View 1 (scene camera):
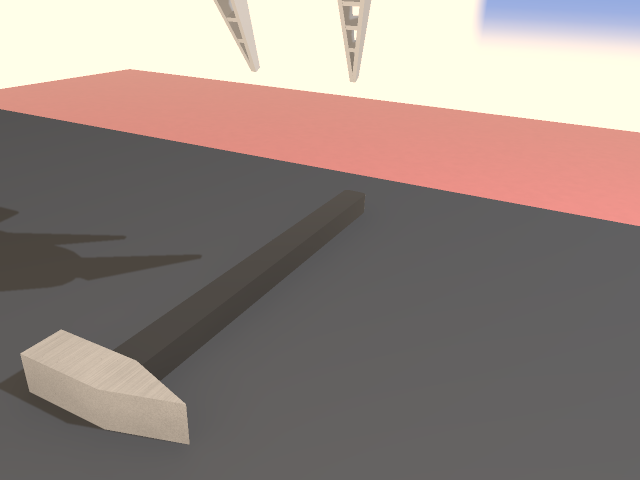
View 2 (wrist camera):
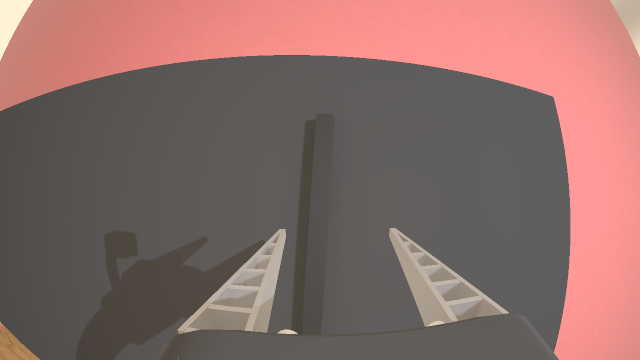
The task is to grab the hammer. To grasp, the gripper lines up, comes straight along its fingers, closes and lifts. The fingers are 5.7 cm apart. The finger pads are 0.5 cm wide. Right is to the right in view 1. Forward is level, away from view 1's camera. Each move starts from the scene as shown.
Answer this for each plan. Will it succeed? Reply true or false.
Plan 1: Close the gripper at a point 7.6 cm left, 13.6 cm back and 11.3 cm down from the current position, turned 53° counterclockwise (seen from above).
true
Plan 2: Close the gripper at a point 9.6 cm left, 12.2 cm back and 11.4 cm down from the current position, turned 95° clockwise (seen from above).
true
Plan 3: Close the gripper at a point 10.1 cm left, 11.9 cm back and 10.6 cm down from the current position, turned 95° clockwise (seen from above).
true
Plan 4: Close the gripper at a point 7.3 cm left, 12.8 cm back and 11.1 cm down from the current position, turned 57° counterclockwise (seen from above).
true
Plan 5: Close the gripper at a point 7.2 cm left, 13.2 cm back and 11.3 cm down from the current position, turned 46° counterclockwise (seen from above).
true
